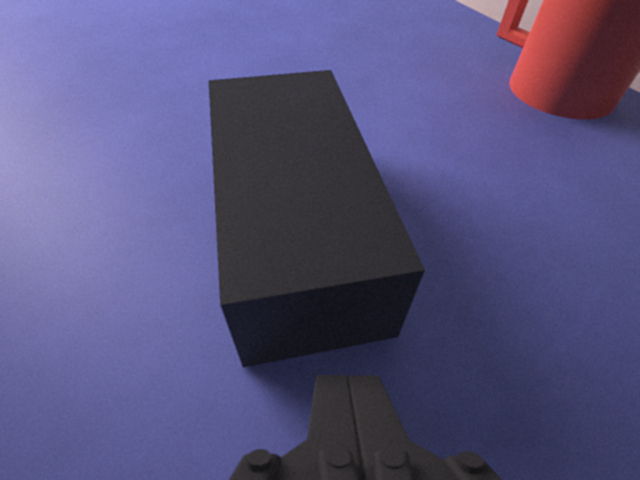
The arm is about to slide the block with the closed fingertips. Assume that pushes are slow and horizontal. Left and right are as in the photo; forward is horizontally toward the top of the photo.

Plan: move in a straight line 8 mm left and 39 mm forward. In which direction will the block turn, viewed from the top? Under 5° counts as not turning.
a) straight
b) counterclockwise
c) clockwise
a

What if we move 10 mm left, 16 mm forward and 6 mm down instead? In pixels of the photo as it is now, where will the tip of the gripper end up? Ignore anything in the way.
(313, 356)
